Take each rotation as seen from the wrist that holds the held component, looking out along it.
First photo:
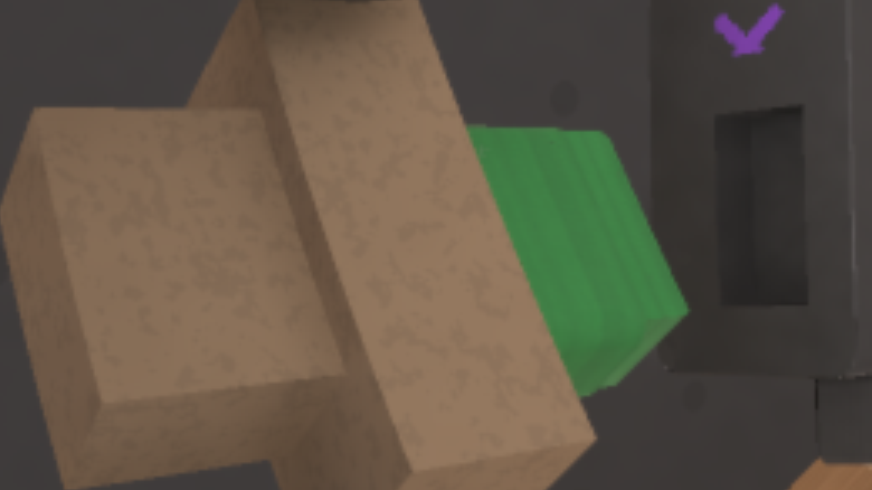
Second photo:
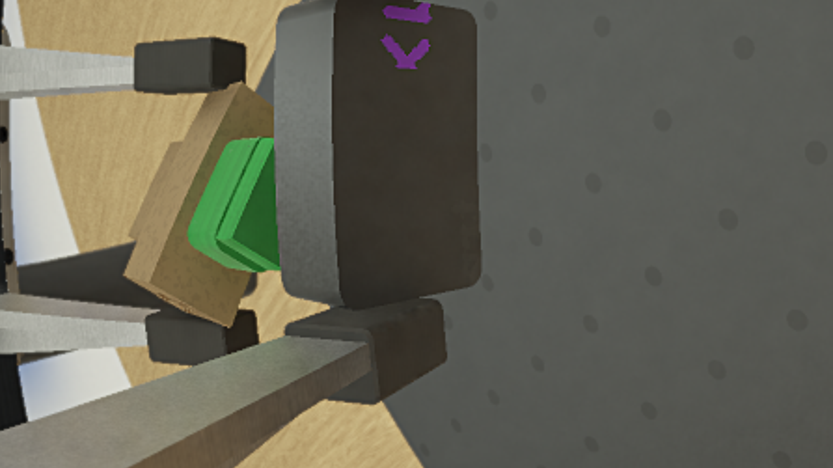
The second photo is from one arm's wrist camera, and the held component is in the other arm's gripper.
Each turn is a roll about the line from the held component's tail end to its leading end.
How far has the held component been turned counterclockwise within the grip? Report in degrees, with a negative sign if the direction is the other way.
+32
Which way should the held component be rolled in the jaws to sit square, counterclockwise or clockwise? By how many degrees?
32° clockwise
